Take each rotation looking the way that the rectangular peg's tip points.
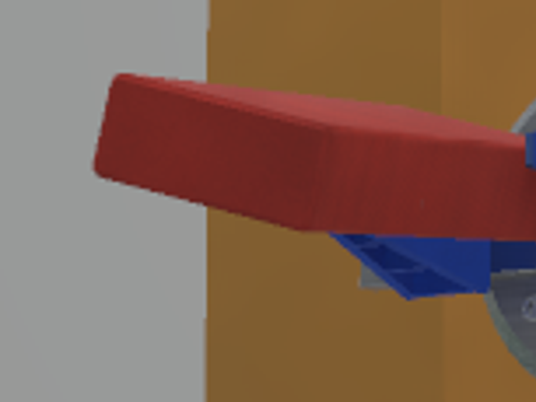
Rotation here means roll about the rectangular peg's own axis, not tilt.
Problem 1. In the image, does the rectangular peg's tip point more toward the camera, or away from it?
Toward
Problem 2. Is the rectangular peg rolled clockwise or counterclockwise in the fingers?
Counterclockwise
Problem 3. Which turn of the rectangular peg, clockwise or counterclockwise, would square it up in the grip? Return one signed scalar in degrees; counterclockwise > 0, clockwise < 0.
-17
